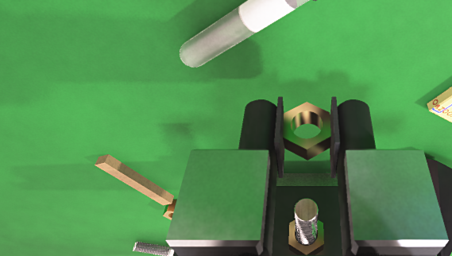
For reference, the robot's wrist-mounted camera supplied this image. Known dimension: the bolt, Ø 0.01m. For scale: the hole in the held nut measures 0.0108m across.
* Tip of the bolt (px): x=306, y=209
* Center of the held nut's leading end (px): x=307, y=136
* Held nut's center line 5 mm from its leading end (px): x=307, y=129
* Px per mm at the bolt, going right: 2.5
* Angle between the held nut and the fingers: 85°
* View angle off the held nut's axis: 29°
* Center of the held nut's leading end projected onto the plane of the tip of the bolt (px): x=307, y=181
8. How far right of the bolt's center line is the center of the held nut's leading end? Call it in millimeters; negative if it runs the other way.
0.6
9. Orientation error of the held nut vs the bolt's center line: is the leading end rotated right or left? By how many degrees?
2° right
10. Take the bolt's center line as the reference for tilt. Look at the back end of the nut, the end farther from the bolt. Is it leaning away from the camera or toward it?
Toward it
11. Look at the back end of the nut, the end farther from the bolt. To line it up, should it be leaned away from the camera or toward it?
Away
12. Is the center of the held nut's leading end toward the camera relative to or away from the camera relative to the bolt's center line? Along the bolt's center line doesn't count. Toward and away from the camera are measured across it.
Away
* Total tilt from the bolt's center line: 6°
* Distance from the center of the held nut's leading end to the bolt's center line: 12.1 mm
